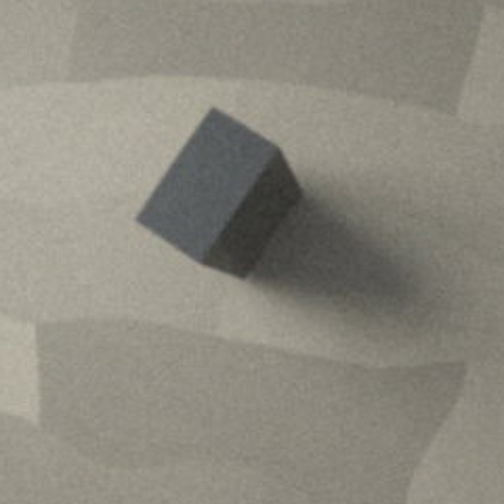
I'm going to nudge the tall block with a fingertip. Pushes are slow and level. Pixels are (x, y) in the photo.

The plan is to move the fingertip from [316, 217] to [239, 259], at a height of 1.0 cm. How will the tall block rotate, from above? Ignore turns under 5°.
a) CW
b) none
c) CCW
a
